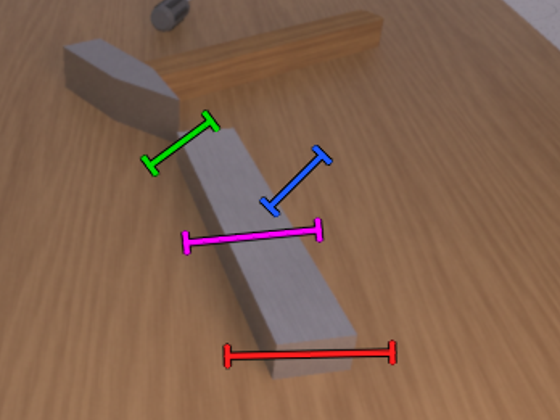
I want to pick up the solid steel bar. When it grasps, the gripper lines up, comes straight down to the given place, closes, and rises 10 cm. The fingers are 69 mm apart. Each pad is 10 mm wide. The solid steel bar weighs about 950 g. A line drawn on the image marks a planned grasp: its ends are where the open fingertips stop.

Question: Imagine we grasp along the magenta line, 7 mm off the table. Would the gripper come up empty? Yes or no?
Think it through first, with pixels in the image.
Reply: Open fingertips: (186, 242) and (318, 229)
Way in: clear.
The fingers overlap it by 12 mm from their tips.
Width at the pads: 33 mm
Once gripped, the pads press on it head-on.
Weight: about 950 g
Center of mass: (249, 231), 1 mm horizontally from the middle of where it's gripped
The pads can hold that.
Answer: No
